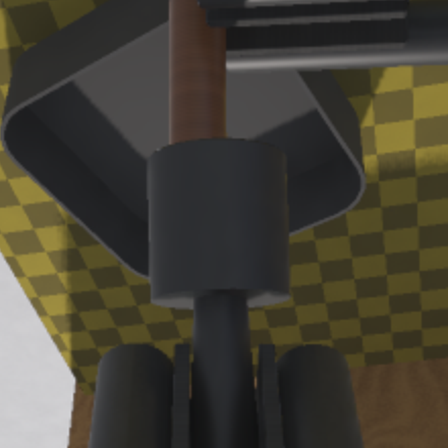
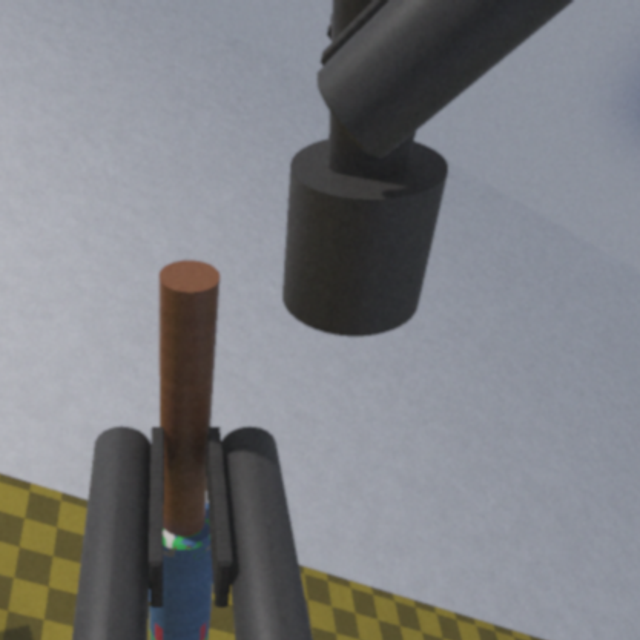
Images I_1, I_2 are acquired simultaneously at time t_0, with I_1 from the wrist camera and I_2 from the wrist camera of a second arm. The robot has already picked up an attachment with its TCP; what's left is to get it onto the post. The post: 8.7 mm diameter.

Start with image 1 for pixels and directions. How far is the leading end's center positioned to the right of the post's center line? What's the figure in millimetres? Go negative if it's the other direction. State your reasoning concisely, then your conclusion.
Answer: Leading end at (216, 159), post at (198, 207)
Gap along the axis ≈ 0.7 mm
Pushed straight on, it lands at (216, 153)
Its miss has a component of 18.5 px right
Scale that way ≈ 7.21 px/mm
Offset = 18.5 / 7.21 = 2.6 mm
Answer: 2.6
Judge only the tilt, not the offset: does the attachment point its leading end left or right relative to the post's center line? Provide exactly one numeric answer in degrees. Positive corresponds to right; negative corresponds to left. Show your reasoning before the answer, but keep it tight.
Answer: Leading end at (216, 159)
30 mm back along its center line: (223, 395)
If it were straight, that would be at (217, 394)
The difference has a component of 6.0 px right
At about 8.07 px/mm, that's 6.0 / 8.07 = 0.7 mm
Its rear end leans asin(0.7 / 30) = 1° that way, so its leading end points left
Answer: -1
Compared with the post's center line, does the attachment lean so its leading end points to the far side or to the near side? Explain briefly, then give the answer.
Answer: If it were straight, the attachment would be seen about 70° from end-on
It's seen about 73° from end-on
Its rear end leans 73 - 70 = 3° to the far side, so its leading end points to the near side
Answer: Near side
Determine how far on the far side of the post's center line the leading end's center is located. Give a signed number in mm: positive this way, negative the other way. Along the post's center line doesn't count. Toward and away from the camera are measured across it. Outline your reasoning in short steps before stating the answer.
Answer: Image 1: leading end at (216, 159), post at (198, 207)
Image 2: leading end at (349, 298), post at (189, 275)
Let g be the gap along the axis, d the offset away from image 1's camera, and s the offset to the right in image 1
s ≈ 2.6 mm
In image 1 it looks -6.0 mm out along the axis: 0.95 g + 0.3 d = -6.0
In image 2 it looks 21.3 mm across the axis (right is positive): -0.99 d - 0.17 s = 21.3
Solving: g = 0.6 mm, d = -22.0 mm
Answer: -22.0
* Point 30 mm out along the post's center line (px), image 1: (198, 405)
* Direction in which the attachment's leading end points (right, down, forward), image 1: [-0.03, -1.00, 0.06]
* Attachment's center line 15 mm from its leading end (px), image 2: (364, 189)
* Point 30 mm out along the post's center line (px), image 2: (196, 35)
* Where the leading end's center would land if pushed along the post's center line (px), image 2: (348, 303)
